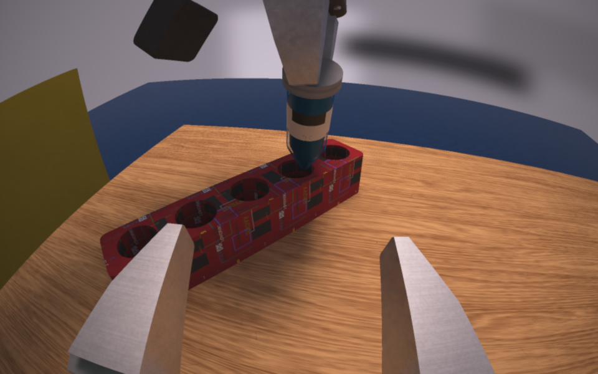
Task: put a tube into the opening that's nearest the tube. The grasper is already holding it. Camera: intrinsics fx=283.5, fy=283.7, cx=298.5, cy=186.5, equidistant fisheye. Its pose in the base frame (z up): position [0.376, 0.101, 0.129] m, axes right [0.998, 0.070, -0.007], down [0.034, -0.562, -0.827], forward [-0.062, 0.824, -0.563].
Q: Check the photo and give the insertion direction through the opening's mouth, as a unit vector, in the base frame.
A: [0.00, 0.00, -1.00]
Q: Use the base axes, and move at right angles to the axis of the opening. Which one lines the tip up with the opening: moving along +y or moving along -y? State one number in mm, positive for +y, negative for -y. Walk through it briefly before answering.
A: Move right ≈ -6.7 mm, along [1.00, 0.07, 0.00]
Move farther from the camera ≈ 1.7 mm, along [-0.07, 1.00, 0.00]
y: -6.7 × 0.07 + 1.7 × 1.0 = 1.2 mm
Answer: 1.2
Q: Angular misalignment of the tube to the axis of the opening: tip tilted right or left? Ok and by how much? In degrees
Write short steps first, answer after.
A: Tip at [304, 165]
50 mm back along its center line: [308, 118]
If it were straight, that would be at [304, 104]
The difference has a component of 3.6 px right
At about 1.48 px/mm, that's 3.6 / 1.48 = 2.4 mm
Its rear end leans asin(2.4 / 50) = 3° that way, so its tip points left
Answer: left, 3 degrees
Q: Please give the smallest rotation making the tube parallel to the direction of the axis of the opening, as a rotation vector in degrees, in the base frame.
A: [-21, -4, 0]
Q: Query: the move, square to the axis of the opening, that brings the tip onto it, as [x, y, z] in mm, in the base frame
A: [-6.8, 1.2, 0.0]
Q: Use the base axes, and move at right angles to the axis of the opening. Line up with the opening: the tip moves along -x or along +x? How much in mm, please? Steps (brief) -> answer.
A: Move right ≈ -6.7 mm, along [1.00, 0.07, 0.00]
Move farther from the camera ≈ 1.7 mm, along [-0.07, 1.00, 0.00]
x: -6.7 × 1.0 + 1.7 × -0.07 = -6.8 mm
Answer: -x, 6.8 mm
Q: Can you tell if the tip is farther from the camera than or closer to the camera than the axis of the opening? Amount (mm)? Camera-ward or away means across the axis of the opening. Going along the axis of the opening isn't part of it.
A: closer, 1.7 mm
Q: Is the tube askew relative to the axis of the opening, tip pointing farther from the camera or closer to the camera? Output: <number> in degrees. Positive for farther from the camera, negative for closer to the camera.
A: 22
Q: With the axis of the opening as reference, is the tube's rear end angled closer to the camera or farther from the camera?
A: closer
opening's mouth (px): [295, 168]
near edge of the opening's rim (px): [295, 178]
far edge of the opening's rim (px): [296, 159]
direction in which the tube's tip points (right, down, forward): [-0.04, 0.56, 0.83]
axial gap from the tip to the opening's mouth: 3.2 mm
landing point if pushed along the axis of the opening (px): [304, 169]
